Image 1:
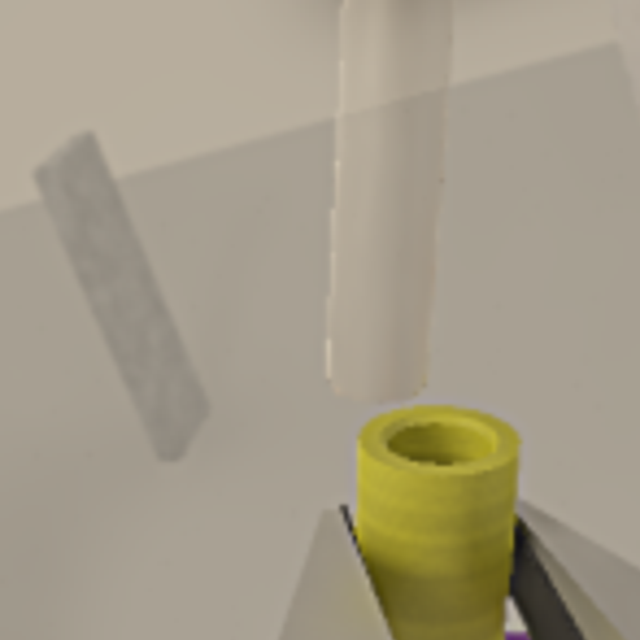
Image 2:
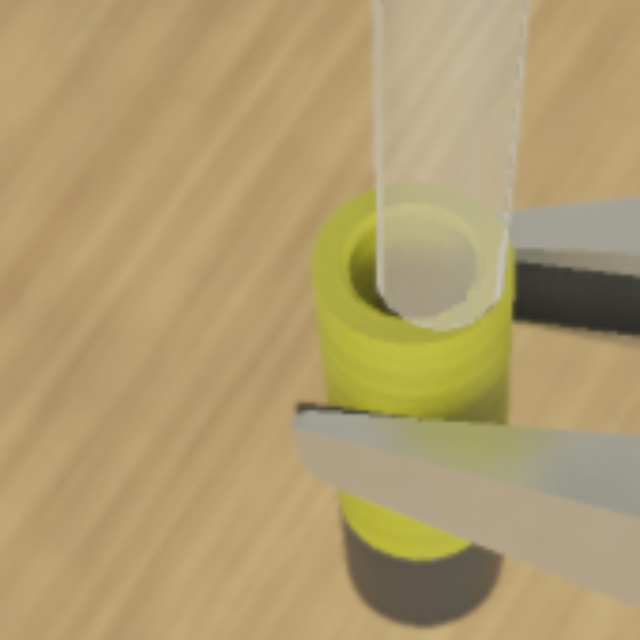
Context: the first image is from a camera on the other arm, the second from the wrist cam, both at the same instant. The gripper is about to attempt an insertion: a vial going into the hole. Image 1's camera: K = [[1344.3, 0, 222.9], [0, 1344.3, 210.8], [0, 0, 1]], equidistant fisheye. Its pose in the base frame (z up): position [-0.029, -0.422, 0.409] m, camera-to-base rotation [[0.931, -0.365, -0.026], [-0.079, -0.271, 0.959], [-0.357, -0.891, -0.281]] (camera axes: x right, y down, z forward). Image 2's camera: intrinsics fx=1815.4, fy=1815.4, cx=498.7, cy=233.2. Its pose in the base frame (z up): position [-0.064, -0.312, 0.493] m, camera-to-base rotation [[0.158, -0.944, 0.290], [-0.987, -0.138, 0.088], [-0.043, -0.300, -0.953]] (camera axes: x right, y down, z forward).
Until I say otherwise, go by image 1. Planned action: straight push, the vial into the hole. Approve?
Not yet. Tilt the vial's rear end 2° left, pivoting on its tip. Shift the vial 7.1 mm right and 5.8 mm to the far side. Then slide it straight in.
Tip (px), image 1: (376, 383)
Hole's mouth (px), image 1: (439, 438)
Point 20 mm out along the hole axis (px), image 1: (446, 267)
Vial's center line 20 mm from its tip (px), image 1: (387, 201)
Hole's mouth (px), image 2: (412, 260)
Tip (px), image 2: (439, 282)
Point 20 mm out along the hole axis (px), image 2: (406, 114)
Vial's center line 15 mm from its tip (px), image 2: (445, 164)
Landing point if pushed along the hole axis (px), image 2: (441, 341)
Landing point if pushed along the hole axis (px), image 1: (374, 459)
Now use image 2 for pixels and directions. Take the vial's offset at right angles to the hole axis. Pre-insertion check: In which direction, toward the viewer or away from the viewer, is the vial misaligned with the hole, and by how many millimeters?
Toward the viewer, 8.9 mm
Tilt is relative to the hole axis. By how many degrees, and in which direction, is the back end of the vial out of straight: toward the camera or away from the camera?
2°, away from the camera
